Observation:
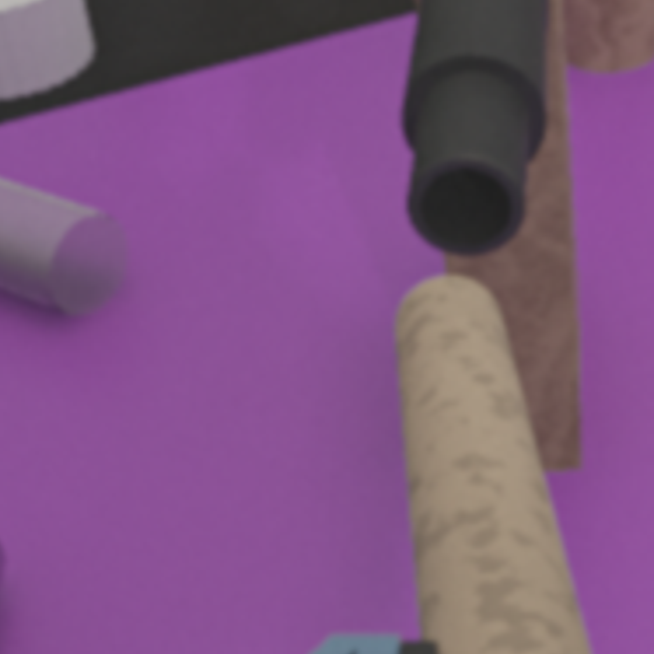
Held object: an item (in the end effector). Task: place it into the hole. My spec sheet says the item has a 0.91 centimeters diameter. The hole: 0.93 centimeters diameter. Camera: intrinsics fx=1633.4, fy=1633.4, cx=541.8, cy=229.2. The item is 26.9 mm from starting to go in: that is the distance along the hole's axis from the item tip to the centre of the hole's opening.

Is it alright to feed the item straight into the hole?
Not yet. Swing the item's back end 5° to the left and 16° away from the viewer, pivoting on its tip. Shift the item 0.7 mm to the right and 5.1 mm away from the viewer. Then push it straight in.
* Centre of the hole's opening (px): (465, 208)
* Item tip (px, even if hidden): (447, 322)
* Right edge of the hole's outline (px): (511, 212)
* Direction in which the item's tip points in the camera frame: [-0.12, -0.29, 0.95]
